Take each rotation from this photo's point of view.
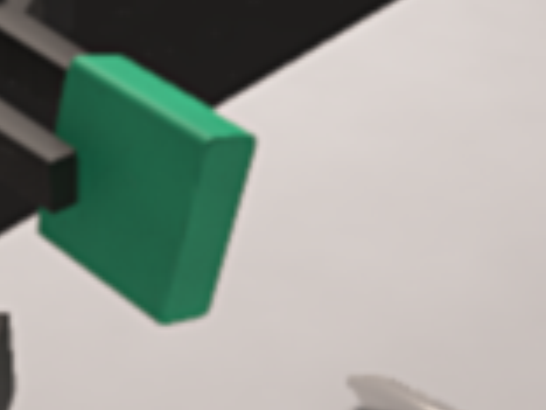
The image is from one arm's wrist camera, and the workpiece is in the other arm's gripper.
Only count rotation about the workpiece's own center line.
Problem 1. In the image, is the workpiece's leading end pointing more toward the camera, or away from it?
Toward
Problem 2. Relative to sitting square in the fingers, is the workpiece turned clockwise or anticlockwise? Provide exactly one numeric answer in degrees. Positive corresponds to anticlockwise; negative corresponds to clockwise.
-17
